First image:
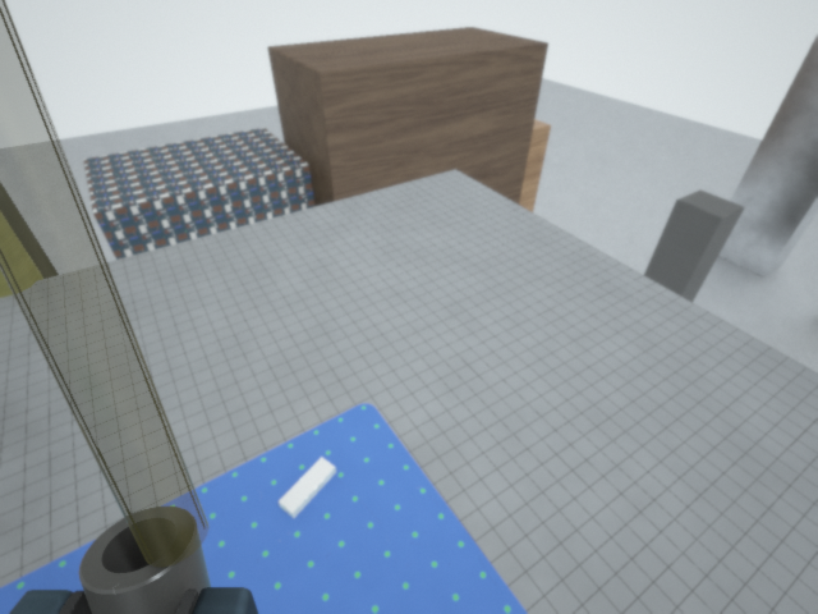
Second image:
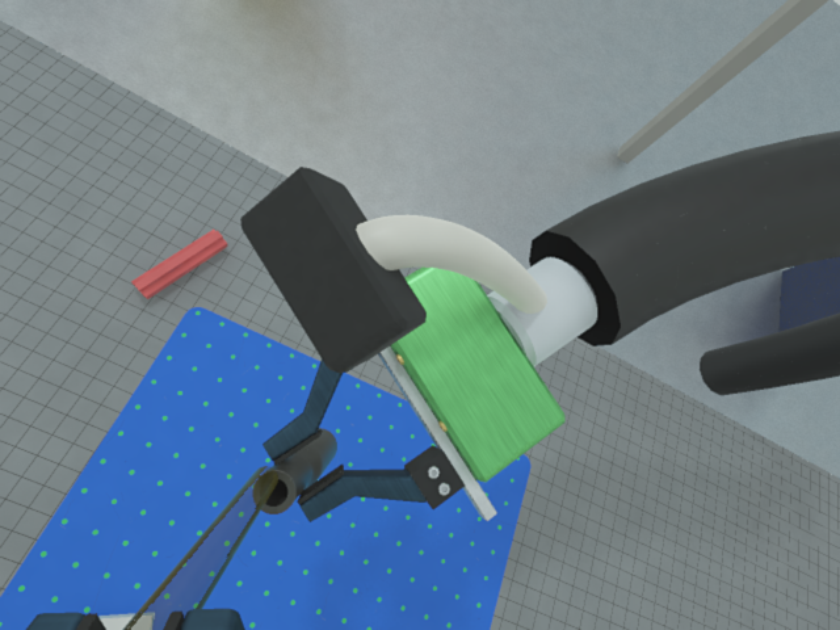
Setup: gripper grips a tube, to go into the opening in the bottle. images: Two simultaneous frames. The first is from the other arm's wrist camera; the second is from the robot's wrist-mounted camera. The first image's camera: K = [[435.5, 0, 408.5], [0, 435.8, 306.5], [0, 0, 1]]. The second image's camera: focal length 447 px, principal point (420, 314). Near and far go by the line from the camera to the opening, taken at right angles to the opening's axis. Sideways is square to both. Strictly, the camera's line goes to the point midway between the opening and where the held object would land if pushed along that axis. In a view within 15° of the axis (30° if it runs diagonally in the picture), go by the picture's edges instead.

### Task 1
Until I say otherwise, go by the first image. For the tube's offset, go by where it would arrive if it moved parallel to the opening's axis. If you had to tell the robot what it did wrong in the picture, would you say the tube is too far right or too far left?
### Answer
I'd say it's too far right.
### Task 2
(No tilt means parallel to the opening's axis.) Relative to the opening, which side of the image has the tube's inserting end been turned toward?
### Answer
Right
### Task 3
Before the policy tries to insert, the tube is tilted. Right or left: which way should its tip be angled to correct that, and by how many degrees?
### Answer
Left, 6.1 degrees
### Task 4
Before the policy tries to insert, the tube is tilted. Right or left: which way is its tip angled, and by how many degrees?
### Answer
Right, 6.1 degrees
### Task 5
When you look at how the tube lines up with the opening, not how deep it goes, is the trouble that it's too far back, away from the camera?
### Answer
No
